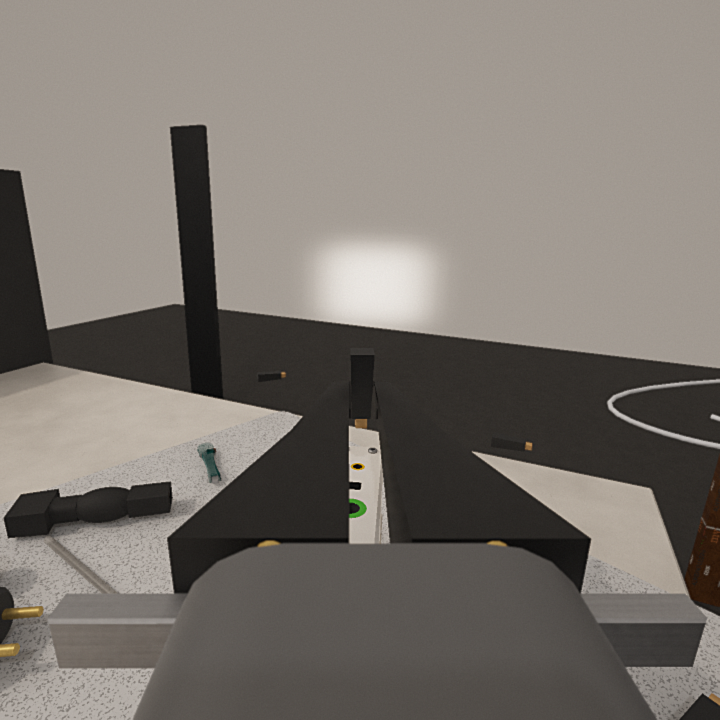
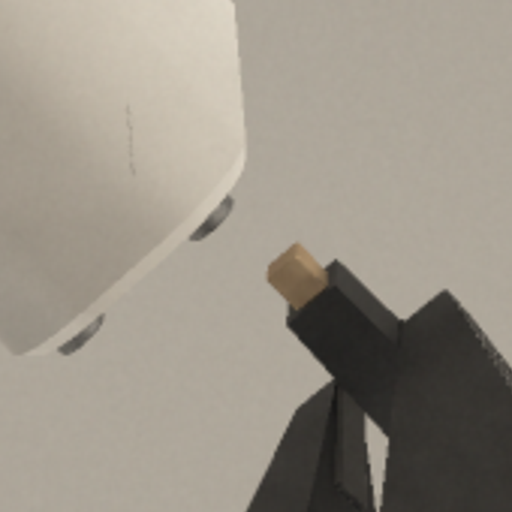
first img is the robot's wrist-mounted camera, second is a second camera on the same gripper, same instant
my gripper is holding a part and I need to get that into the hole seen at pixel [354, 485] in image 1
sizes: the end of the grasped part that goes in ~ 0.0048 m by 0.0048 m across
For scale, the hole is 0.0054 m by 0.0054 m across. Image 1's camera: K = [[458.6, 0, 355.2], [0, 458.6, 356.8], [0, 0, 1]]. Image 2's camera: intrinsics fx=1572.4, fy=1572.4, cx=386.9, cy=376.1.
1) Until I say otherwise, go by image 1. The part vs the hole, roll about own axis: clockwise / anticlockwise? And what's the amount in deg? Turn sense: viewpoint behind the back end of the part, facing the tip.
Unclear from this view: probably between 7° clockwise and 30° anticlockwise. A closer look or another angle would help.

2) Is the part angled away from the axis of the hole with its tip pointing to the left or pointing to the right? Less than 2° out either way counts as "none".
none

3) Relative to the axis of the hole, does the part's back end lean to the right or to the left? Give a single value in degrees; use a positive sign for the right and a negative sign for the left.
-1

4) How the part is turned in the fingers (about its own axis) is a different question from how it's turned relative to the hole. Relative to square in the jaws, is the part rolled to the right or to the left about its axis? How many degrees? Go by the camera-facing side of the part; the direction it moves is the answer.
Hard to tell from this view: somewhere between 19° left and 17° right. I'd look again from closer, or from another side.

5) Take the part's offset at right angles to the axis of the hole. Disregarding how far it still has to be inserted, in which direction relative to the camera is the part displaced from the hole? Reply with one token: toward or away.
away

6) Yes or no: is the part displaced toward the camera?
No

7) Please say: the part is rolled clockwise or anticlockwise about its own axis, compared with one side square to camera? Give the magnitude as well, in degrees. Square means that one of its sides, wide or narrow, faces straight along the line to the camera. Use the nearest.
Unclear from this view: probably between 3° clockwise and 34° anticlockwise. I'd look again from closer, or from another side.
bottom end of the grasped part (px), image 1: (360,425)
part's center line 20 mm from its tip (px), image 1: (361,380)
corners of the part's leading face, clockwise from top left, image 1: (355,423), (366,423), (366,428), (355,428)
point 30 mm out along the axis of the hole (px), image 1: (356,417)
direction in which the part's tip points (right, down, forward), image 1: [-0.01, 0.96, 0.29]
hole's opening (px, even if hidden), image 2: (152,133)
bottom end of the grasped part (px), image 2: (281,260)
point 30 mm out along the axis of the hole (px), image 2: (345,337)
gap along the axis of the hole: 22 mm
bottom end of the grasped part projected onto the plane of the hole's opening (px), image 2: (148,119)
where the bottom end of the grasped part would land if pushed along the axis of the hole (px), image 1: (359,471)

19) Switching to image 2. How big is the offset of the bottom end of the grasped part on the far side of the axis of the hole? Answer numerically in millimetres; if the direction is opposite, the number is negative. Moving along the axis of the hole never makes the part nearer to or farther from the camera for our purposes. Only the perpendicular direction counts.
+11

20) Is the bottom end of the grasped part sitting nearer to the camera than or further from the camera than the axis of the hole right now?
further
